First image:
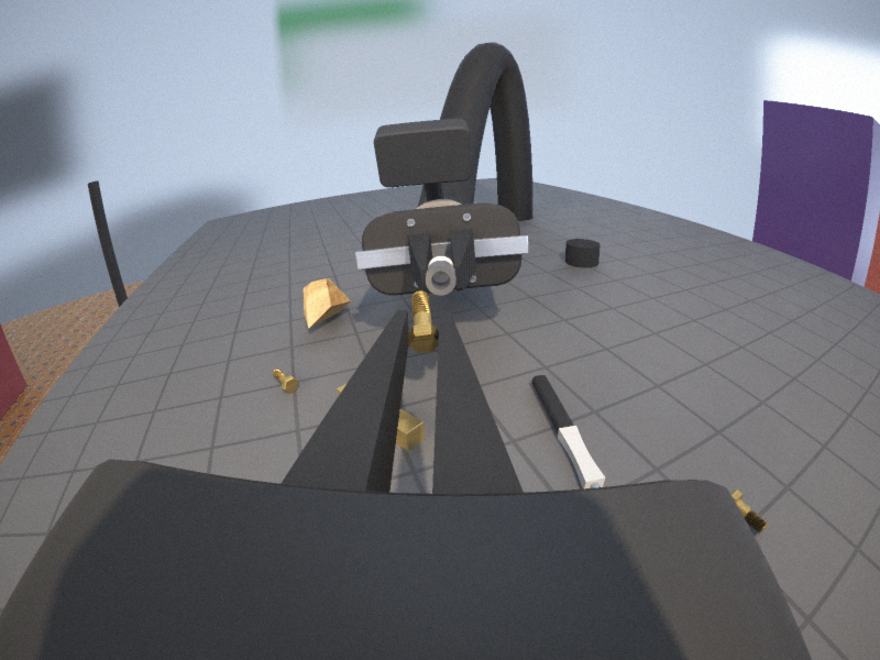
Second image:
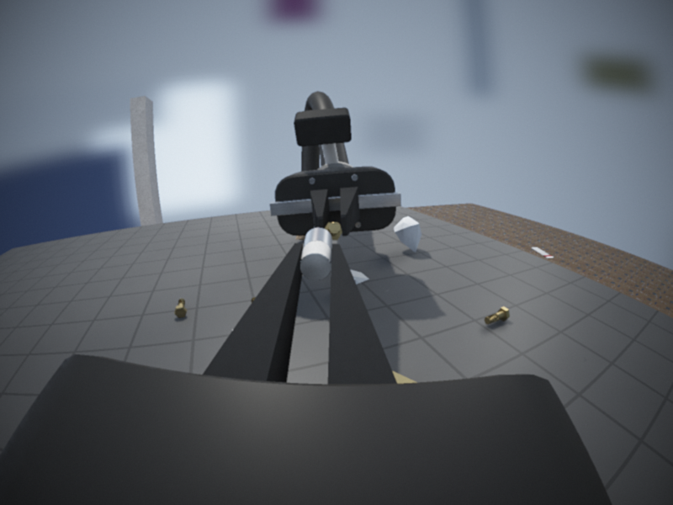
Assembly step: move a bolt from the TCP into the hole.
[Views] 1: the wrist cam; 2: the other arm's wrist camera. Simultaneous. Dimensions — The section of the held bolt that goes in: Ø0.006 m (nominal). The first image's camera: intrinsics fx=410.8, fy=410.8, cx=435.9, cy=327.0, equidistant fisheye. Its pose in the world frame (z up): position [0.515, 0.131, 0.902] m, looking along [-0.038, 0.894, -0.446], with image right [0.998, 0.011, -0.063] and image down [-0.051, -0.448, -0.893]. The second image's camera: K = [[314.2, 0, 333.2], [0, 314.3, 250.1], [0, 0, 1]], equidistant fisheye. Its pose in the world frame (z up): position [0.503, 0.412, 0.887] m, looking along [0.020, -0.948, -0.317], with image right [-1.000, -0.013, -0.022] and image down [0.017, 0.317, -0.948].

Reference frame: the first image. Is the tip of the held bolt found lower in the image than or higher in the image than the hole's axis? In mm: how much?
Lower, 2.0 mm
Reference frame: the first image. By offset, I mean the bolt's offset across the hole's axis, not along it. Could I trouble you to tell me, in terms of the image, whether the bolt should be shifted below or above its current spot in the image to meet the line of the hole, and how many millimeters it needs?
Above, 2.0 mm
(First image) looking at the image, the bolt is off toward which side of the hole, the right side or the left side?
the left side
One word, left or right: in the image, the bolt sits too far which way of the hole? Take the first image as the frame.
left
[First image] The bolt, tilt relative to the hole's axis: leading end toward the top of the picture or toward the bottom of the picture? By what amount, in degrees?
Up, 28°
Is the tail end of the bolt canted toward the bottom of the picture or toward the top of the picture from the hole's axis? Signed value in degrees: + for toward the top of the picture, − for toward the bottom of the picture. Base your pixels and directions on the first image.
-28
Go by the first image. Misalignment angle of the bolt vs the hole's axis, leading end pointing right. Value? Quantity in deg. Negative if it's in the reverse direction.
-6
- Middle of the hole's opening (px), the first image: (440, 280)
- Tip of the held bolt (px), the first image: (420, 296)
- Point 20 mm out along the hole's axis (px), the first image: (440, 292)
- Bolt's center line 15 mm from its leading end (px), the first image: (423, 328)
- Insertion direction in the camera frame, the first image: [0.02, -0.32, 0.95]
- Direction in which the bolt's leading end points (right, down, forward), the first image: [-0.09, -0.73, 0.68]
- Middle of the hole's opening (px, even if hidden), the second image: (318, 240)
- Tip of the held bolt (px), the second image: (334, 227)
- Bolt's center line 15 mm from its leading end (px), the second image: (333, 230)
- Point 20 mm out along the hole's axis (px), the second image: (320, 223)
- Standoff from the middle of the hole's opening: 17.9 mm
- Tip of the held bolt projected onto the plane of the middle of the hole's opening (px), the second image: (334, 243)
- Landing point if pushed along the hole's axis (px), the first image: (422, 285)
